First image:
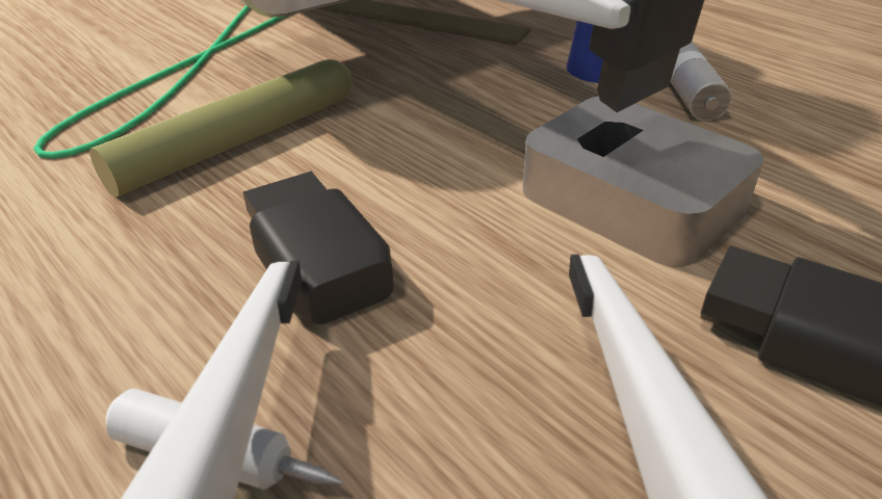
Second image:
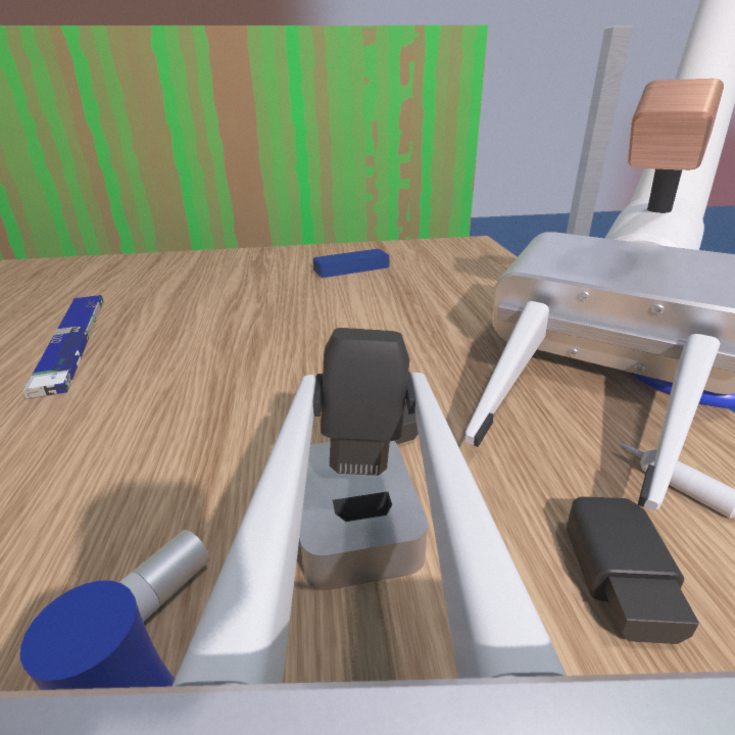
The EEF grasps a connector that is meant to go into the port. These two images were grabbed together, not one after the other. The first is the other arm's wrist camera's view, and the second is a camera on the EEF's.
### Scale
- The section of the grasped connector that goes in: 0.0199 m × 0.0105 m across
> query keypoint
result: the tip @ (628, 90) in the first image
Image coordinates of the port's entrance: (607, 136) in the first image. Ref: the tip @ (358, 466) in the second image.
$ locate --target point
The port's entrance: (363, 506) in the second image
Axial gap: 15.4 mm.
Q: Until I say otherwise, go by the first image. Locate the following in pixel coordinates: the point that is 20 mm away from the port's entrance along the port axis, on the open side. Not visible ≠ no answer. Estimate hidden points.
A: (617, 71)
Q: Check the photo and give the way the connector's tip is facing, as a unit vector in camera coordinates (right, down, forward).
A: [-0.01, 0.66, 0.75]
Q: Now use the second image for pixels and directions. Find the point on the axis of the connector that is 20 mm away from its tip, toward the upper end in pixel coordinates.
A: (362, 414)
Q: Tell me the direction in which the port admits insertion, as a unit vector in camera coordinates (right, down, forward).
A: [0.01, 0.87, 0.49]
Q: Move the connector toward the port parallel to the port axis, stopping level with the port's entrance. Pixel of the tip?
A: (359, 499)
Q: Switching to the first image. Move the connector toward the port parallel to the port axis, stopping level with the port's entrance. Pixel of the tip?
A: (620, 140)
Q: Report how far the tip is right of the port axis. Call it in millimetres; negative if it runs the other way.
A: 3.8
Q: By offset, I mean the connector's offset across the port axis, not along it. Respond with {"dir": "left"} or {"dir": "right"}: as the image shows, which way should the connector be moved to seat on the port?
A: {"dir": "left"}
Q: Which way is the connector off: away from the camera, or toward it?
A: toward
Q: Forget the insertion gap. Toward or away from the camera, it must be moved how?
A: Away from the camera
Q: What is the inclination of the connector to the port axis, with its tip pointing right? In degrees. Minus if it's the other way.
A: -4
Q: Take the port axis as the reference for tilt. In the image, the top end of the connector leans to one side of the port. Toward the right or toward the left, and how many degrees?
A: Toward the right, 4°
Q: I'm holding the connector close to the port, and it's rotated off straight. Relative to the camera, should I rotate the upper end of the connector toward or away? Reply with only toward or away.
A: away
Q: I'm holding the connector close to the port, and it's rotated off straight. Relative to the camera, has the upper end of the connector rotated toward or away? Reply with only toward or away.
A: toward
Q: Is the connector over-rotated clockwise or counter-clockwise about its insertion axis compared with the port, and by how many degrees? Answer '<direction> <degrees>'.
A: clockwise 10
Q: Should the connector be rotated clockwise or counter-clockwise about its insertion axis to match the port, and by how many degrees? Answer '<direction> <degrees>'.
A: counter-clockwise 10
